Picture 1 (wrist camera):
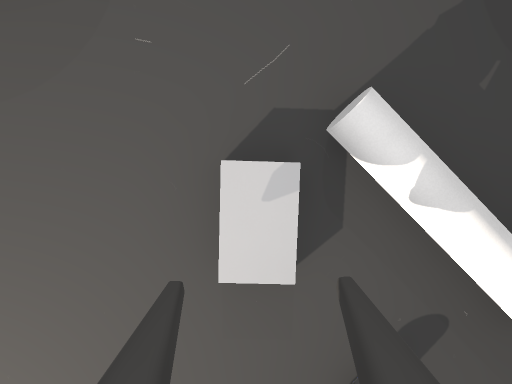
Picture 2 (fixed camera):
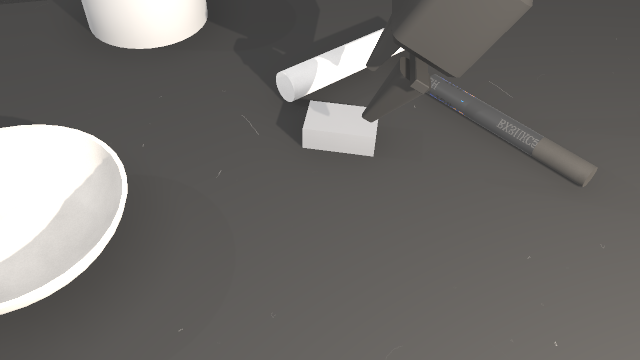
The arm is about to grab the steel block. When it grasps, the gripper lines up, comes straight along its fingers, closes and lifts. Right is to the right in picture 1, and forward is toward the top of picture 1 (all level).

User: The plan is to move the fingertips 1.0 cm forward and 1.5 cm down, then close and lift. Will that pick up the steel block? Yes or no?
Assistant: No

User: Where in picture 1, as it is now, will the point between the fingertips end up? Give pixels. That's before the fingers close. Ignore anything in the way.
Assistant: [259, 244]
